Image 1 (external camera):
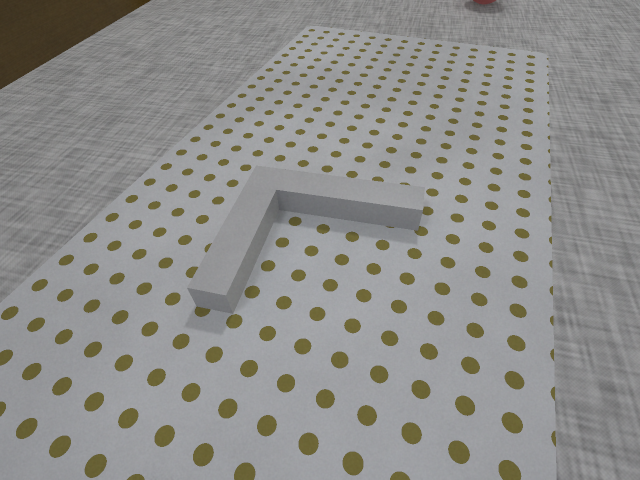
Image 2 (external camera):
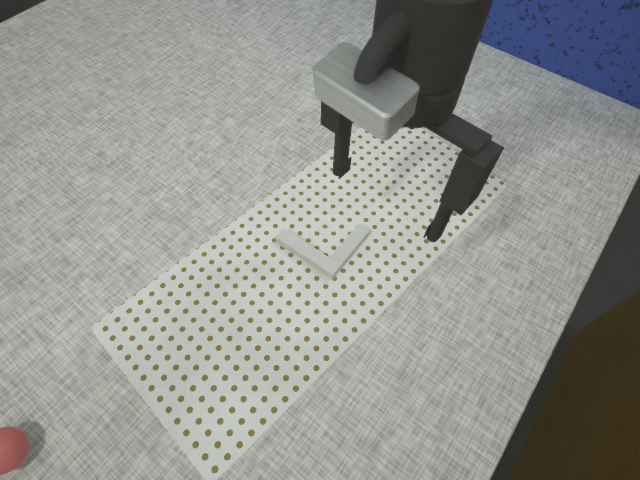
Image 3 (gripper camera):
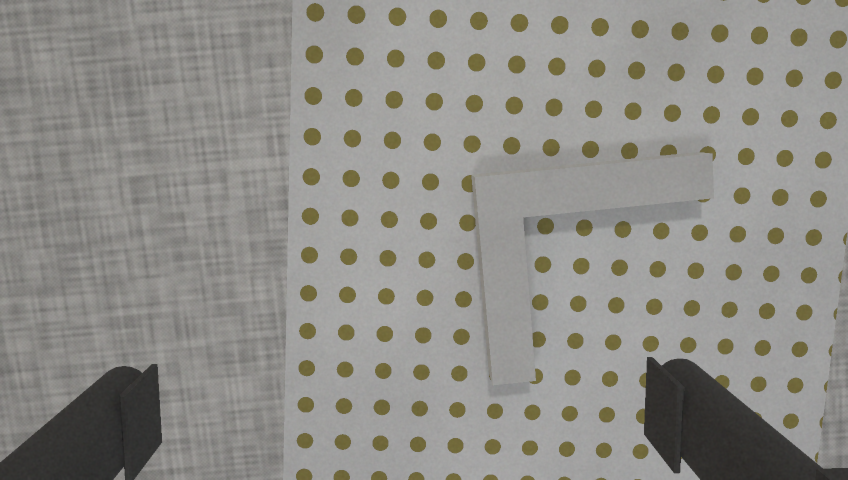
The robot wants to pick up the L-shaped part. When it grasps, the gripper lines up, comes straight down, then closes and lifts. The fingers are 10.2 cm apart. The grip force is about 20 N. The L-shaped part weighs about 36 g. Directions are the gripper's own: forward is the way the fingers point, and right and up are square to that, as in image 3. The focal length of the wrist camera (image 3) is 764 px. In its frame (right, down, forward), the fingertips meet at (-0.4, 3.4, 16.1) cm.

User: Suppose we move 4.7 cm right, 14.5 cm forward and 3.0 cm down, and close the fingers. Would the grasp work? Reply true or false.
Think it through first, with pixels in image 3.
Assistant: Open fingertips: (394, 342) and (645, 339)
Their height above the table: 0.8 cm
Way in: clear.
The fingers overlap it by 0.7 cm from their tips.
Width at the pads: 1.9 cm
Once gripped, the pads press on it head-on.
Weight: about 36 g
Center of mass: (554, 233), 4.7 cm horizontally from the middle of where it's gripped
The pads can hold that.
Answer: true

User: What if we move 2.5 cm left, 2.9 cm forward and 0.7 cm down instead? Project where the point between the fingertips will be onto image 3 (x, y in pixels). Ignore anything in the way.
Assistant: (305, 385)
